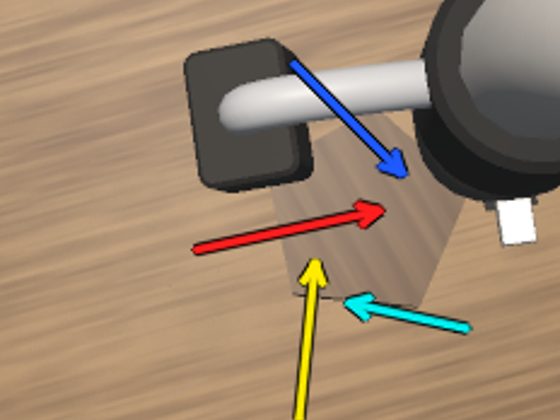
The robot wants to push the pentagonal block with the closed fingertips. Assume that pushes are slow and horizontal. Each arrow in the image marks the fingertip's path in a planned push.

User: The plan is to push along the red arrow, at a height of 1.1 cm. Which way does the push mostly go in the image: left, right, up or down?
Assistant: right

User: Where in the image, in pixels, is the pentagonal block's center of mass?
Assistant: [363, 214]

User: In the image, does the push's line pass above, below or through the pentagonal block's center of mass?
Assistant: Through it

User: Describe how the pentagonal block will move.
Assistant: It slides along with almost no turn.
